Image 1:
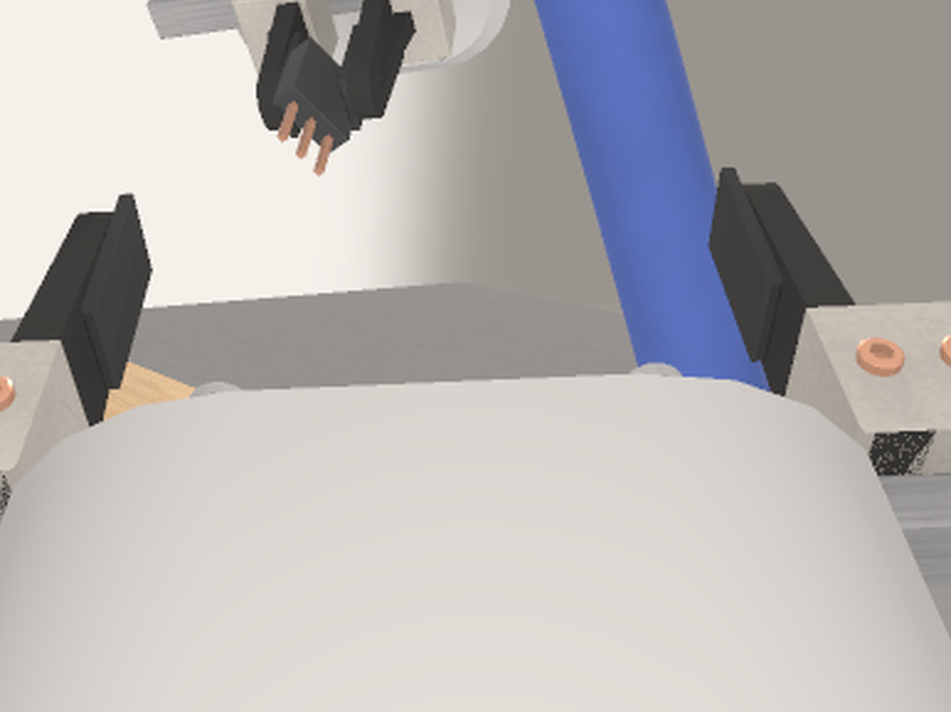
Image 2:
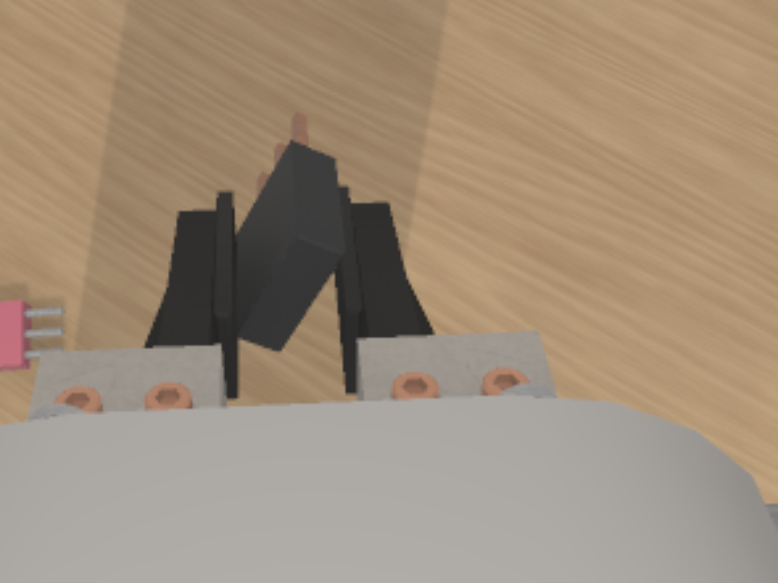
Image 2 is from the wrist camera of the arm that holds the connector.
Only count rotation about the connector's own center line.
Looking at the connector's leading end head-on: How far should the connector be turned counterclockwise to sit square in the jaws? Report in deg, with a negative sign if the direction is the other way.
-28.4
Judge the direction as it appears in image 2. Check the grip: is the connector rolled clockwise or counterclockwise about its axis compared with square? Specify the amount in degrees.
clockwise, 28.4°
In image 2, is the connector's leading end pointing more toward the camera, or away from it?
away
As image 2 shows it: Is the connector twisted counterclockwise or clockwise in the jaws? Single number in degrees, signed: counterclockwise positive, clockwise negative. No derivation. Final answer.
-28.4
